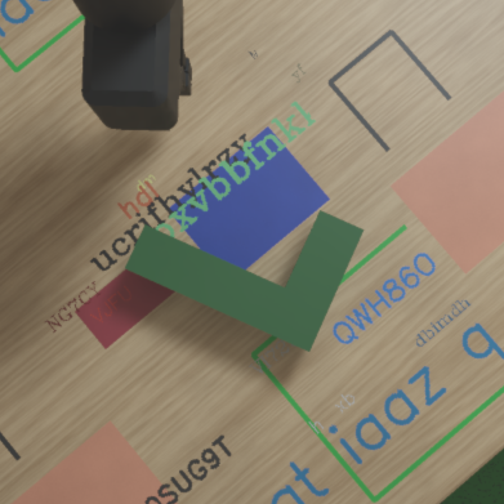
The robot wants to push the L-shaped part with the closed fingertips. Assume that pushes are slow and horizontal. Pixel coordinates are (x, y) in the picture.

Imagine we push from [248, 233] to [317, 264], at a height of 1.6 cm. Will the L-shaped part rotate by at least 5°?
Yes.

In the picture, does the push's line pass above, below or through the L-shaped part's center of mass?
Above it

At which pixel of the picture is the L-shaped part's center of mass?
[256, 280]

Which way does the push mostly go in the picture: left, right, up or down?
right
